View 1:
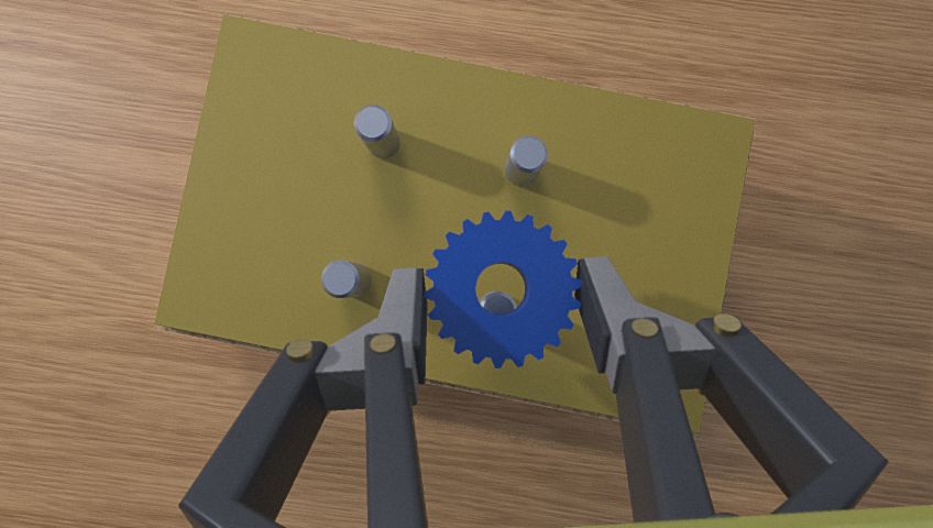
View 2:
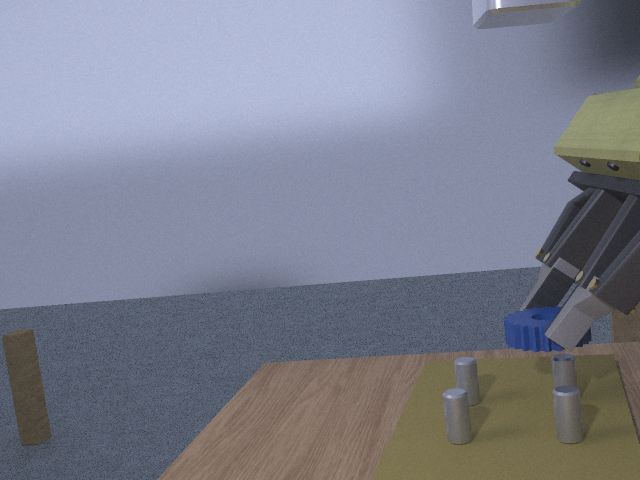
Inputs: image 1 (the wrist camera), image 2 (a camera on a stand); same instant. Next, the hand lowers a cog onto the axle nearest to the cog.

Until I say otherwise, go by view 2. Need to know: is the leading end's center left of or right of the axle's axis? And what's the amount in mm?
5.5 mm left

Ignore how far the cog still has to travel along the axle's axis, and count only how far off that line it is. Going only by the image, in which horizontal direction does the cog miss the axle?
Leftward

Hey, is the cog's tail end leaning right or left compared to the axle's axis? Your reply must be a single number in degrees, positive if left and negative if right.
0
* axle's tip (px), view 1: [498, 310]
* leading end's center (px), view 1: [499, 288]
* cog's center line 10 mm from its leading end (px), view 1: [502, 289]
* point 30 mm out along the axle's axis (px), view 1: [508, 318]
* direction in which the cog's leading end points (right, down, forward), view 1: [0.00, 0.04, 1.00]
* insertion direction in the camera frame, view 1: [0.00, 0.04, 1.00]
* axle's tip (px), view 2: [563, 356]
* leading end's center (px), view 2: [548, 340]
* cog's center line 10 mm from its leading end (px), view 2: [546, 317]
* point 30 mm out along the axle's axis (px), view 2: [557, 286]
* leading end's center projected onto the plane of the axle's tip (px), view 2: [549, 357]
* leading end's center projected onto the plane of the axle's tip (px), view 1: [498, 288]
